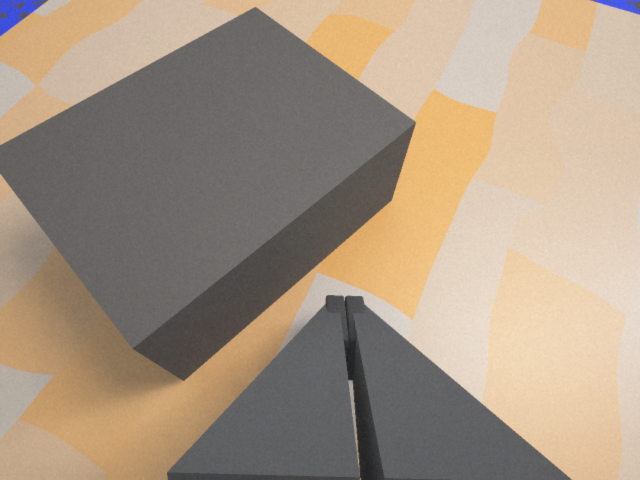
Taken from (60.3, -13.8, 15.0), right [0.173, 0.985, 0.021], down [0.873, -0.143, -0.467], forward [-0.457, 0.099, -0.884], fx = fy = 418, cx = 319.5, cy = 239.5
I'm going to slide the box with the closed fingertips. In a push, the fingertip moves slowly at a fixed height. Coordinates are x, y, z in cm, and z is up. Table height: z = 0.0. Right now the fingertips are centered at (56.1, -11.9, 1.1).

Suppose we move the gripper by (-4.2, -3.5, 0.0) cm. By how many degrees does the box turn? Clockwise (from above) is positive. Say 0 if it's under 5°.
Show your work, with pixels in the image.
The push goes from (343, 313) to (231, 224).
In the image, it goes mostly left.
The center of mass is at (222, 180). Projected to the push's height, it's at (228, 200).
The push's line passes below the center of mass.
Pushing left, below the center of mass, turns it clockwise.
Answer: 11

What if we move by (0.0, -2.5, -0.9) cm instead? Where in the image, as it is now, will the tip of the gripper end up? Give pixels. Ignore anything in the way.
(272, 333)
